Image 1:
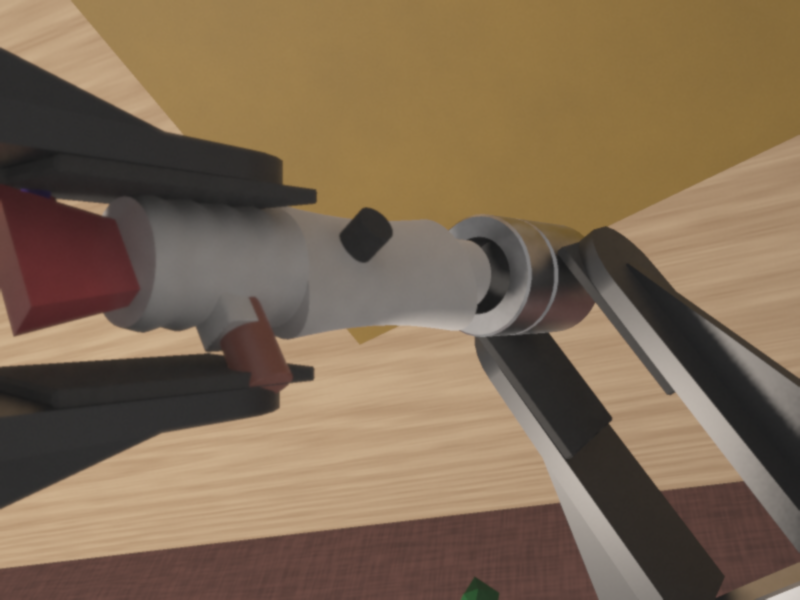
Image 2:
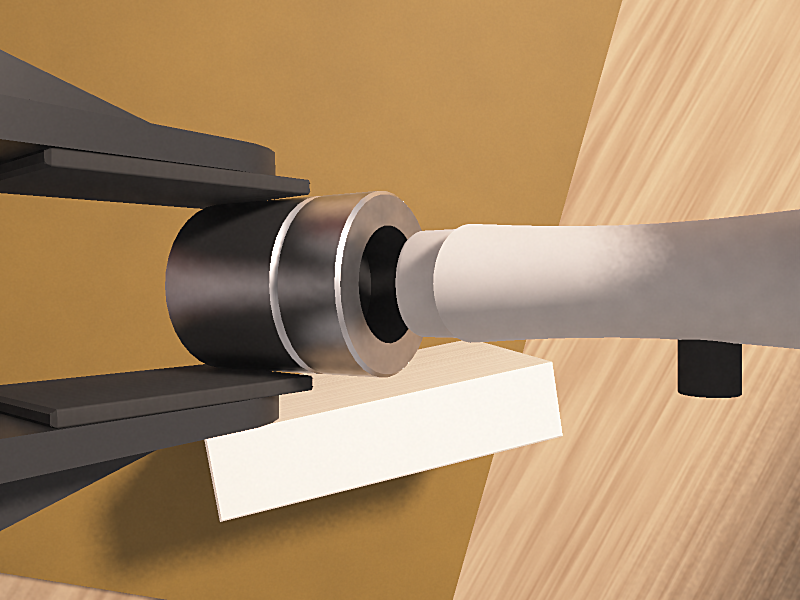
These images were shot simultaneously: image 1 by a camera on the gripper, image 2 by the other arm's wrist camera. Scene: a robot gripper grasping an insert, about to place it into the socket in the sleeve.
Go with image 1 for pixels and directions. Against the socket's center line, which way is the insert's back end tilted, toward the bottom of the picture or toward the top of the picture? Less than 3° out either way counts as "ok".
ok
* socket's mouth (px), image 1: (477, 275)
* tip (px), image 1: (463, 275)
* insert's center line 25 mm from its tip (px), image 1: (354, 270)
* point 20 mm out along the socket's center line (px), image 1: (397, 272)
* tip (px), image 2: (420, 284)
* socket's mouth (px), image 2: (390, 284)
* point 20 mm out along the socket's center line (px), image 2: (567, 282)
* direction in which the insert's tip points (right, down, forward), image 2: [-0.87, 0.00, 0.49]
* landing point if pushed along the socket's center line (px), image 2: (390, 284)
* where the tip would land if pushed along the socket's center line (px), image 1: (477, 275)
